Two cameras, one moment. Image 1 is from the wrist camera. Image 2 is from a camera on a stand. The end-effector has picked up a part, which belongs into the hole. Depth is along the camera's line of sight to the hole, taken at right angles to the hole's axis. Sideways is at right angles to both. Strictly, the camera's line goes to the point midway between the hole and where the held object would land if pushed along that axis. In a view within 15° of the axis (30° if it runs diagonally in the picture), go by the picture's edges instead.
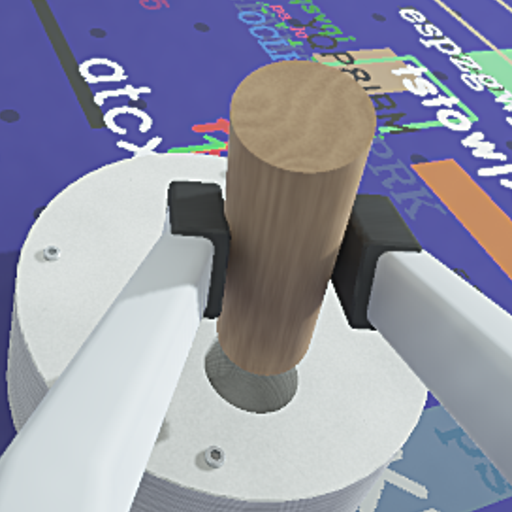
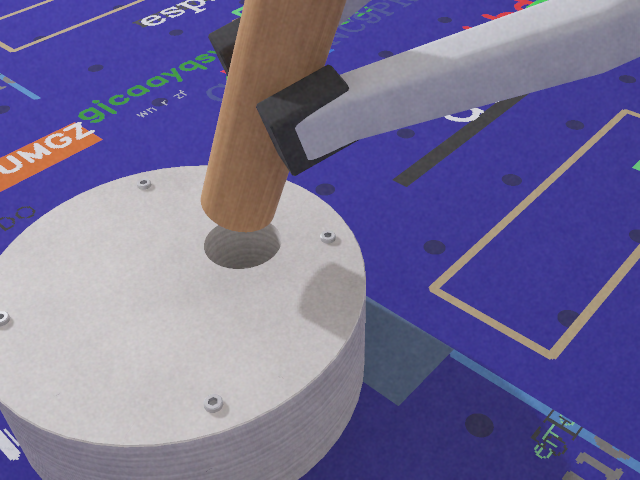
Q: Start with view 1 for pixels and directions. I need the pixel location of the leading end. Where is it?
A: (263, 328)
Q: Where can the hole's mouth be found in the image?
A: (251, 368)
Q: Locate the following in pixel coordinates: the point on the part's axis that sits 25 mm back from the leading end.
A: (273, 276)
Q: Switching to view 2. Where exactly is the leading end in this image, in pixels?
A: (238, 204)
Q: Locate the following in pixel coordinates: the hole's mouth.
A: (242, 242)
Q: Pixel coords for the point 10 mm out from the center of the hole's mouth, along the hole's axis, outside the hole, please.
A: (239, 215)
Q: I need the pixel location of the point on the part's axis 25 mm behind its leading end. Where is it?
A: (257, 134)
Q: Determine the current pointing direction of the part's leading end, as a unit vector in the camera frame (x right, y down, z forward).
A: [-0.28, 0.66, 0.70]
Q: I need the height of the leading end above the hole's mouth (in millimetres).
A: 14.8 mm
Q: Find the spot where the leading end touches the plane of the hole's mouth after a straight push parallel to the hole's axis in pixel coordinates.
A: (243, 244)
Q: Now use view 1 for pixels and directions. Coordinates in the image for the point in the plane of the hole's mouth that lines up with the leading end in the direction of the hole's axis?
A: (246, 367)
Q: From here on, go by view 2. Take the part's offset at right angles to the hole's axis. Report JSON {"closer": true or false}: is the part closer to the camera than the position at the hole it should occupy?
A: {"closer": true}
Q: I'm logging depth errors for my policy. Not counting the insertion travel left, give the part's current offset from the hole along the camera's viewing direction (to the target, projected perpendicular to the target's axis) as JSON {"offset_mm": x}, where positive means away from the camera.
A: {"offset_mm": -1.0}
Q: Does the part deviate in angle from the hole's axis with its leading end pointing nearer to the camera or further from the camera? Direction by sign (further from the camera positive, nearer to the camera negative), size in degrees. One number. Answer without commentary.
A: 7.9
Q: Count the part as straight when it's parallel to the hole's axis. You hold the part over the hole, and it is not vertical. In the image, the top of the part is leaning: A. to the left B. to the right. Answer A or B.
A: B
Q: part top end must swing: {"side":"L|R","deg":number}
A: {"side":"L","deg":16.5}
